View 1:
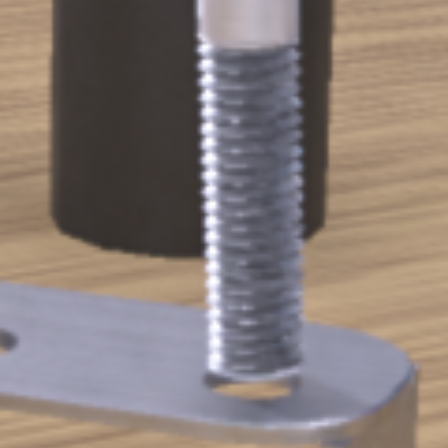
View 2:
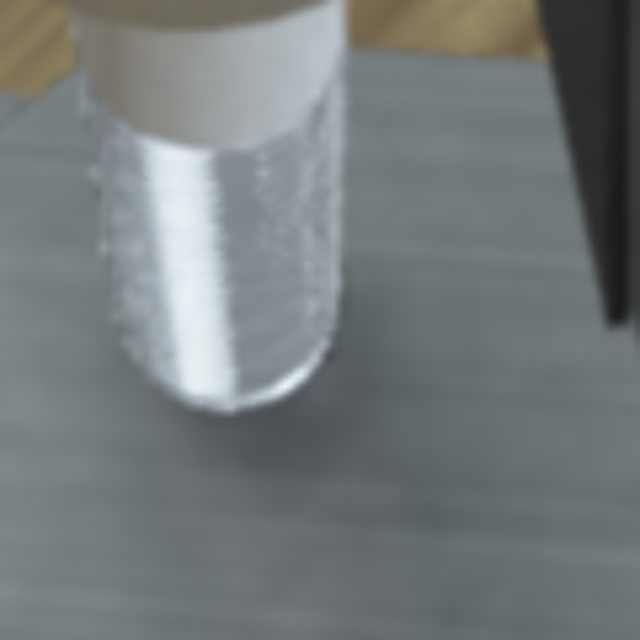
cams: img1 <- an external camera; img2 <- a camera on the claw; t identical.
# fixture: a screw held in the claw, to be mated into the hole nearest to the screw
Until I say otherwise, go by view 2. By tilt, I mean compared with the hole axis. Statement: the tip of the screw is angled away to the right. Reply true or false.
false
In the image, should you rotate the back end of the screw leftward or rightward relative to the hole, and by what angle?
Leftward, 3°
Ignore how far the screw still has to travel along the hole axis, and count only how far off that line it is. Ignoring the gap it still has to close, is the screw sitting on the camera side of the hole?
Yes
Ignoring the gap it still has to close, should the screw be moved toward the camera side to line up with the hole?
No
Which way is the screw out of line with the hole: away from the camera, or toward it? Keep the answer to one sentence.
It is out of line toward the camera.
